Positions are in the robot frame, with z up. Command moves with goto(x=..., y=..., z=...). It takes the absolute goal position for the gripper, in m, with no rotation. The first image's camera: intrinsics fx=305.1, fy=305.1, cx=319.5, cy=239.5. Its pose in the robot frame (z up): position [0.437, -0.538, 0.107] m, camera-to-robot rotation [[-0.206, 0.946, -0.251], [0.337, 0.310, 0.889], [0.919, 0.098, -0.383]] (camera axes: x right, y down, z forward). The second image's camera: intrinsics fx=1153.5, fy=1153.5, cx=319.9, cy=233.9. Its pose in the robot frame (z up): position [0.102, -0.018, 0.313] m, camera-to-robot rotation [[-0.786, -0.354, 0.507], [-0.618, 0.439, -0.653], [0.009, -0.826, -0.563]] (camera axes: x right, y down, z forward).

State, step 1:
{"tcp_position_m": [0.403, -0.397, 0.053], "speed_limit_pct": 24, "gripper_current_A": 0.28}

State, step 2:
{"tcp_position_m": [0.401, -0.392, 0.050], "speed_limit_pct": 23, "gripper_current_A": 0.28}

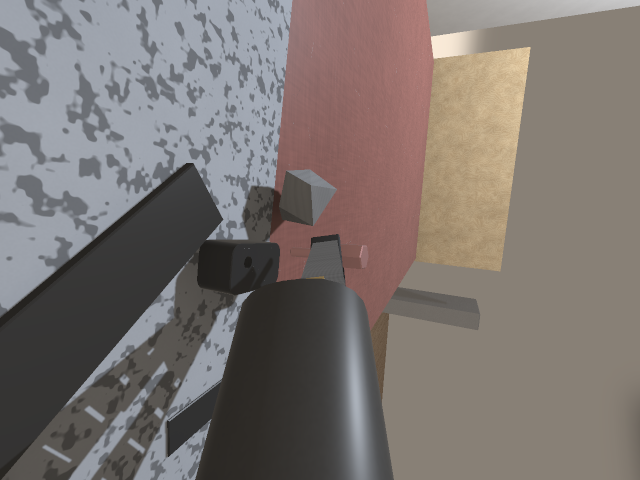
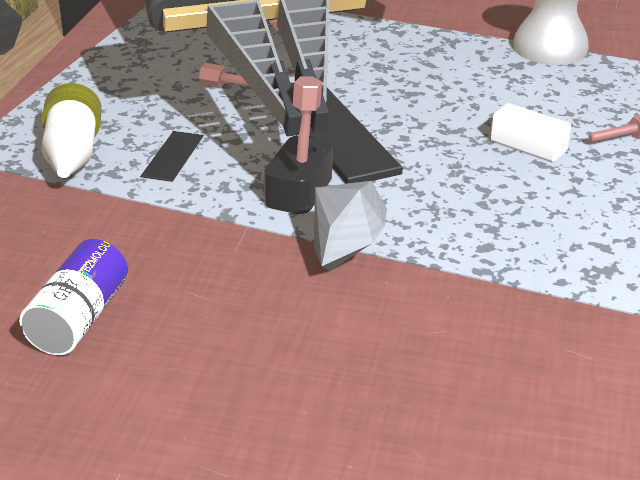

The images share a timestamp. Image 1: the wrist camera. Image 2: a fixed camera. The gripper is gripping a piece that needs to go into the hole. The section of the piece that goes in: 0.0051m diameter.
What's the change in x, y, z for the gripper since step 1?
[-0.002, 0.005, -0.003]

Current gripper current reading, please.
0.28 A

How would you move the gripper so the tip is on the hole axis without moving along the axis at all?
goto(x=0.414, y=-0.416, z=0.050)
